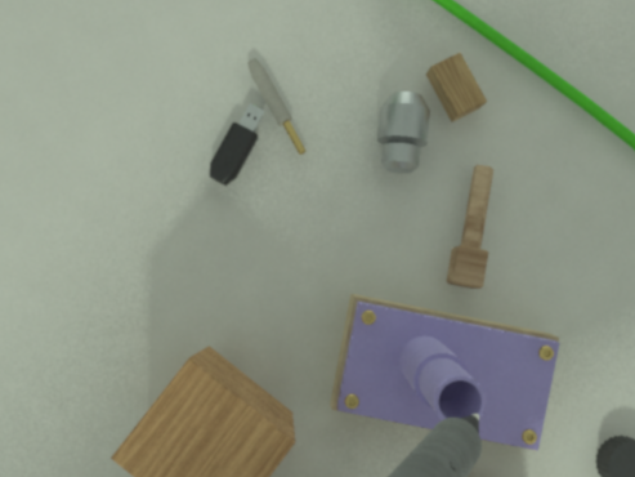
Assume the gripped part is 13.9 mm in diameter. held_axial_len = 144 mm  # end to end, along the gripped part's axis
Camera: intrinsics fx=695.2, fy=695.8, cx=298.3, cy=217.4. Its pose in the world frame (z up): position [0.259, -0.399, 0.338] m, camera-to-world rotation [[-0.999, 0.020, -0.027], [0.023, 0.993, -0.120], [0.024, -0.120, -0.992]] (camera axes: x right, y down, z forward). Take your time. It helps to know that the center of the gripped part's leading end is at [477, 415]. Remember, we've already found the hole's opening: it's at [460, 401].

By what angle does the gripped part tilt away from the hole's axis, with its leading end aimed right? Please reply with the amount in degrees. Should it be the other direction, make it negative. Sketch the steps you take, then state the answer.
Leading end at [477, 415]
50 mm back along its center line: [438, 465]
If it were straight, that would be at [530, 475]
The difference has a component of 86.4 px left
At about 4.09 px/mm, that's 86.4 / 4.09 = 21.1 mm
Its tail end leans asin(21.1 / 50) = 25° that way, so its leading end points right
Answer: +25
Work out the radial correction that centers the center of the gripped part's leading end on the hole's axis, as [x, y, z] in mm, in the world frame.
[0.0, 1.6, -0.2]
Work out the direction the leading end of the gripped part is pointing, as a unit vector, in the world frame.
[-0.45, -0.09, -0.89]
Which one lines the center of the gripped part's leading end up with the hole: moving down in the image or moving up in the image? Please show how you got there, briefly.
Leading end at [477, 415], hole at [460, 401]
Gap along the axis ≈ 22.7 mm
Pushed straight in, it lands at [460, 397]
Its miss has a component of 4.5 px up in the image
Scale that way ≈ 2.9 px/mm
Offset = 4.5 / 2.9 = 1.6 mm
Answer: Down
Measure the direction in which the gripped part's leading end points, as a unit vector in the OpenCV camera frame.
[0.42, 0.01, 0.91]
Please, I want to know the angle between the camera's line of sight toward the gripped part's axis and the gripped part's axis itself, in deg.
18
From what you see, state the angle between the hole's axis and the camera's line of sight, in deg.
19
